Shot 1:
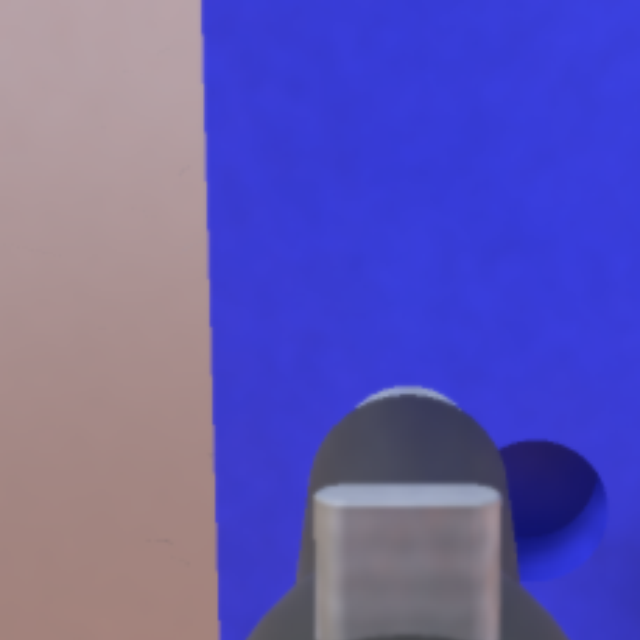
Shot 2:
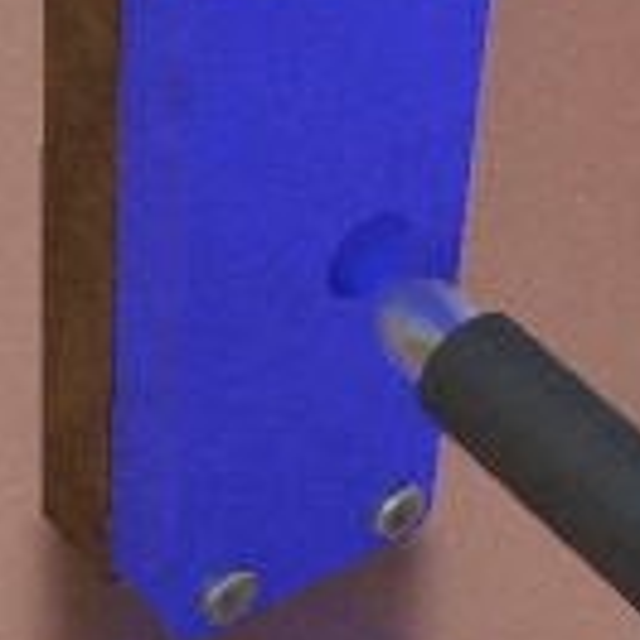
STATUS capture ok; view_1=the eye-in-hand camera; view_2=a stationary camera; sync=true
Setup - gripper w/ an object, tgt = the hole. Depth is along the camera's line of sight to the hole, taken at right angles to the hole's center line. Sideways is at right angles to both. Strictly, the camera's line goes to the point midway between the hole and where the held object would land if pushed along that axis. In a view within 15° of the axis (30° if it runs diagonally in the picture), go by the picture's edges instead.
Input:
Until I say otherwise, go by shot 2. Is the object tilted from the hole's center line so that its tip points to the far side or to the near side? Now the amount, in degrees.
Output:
0.0°
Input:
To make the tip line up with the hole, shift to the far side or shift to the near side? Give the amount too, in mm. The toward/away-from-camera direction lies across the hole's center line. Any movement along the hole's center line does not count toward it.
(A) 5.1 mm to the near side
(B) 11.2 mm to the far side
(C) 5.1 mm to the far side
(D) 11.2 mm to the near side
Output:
B
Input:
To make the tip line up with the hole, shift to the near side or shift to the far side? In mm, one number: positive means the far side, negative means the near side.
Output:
11.2
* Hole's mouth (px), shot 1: (534, 511)
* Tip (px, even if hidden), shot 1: (407, 444)
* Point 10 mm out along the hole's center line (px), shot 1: (542, 560)
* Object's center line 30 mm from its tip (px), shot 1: (407, 617)
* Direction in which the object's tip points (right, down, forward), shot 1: [0.00, -0.36, 0.93]
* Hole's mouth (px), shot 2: (369, 256)
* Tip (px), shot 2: (396, 302)
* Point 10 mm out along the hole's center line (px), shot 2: (438, 317)
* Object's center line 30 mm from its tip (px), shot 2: (635, 515)
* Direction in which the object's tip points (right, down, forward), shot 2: [-0.59, -0.49, 0.64]
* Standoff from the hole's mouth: 13.3 mm
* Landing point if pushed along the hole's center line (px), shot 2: (302, 217)
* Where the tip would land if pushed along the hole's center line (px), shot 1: (407, 387)
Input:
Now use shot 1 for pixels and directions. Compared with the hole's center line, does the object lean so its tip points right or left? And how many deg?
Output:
0.0°
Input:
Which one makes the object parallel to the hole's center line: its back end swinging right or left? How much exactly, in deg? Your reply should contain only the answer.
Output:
0.0°
